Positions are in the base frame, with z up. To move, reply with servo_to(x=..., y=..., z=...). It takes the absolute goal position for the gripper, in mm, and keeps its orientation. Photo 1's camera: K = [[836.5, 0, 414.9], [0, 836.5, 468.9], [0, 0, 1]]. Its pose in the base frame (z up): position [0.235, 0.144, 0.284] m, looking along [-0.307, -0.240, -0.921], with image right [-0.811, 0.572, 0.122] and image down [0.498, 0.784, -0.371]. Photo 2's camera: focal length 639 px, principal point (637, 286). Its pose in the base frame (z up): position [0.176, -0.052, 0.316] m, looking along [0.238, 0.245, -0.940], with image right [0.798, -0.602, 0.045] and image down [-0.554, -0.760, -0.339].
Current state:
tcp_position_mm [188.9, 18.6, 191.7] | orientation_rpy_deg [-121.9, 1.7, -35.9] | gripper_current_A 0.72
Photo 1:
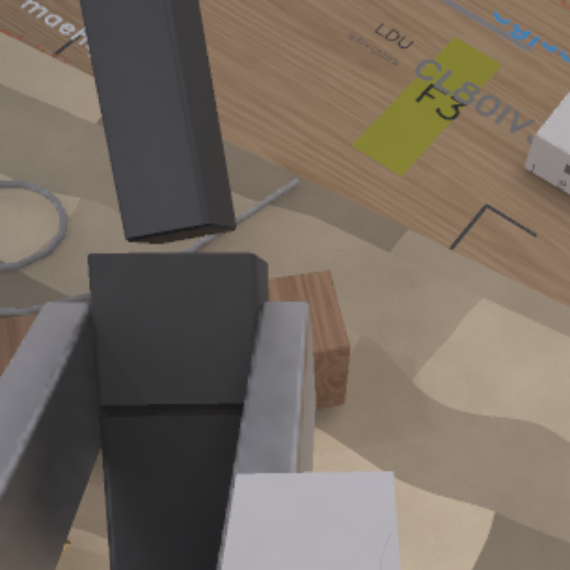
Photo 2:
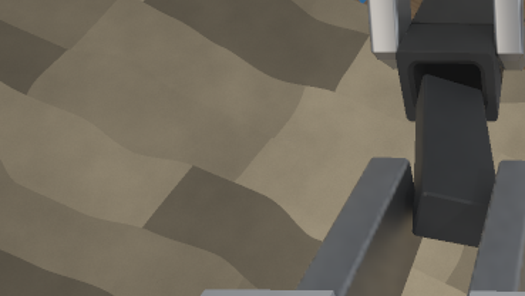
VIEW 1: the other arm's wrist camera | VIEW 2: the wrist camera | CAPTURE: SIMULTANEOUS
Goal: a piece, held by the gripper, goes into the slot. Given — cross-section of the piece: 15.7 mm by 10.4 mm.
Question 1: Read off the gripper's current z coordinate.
191.7
